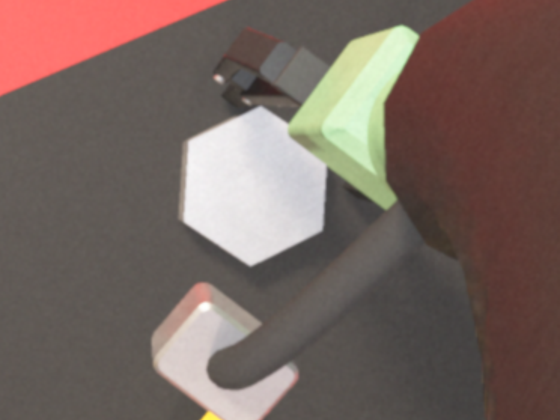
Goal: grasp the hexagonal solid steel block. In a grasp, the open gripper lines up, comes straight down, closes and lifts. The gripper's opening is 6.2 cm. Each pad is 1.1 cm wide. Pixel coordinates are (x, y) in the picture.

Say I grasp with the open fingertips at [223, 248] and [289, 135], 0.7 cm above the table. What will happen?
A finger hits the hexagonal solid steel block on the way in.
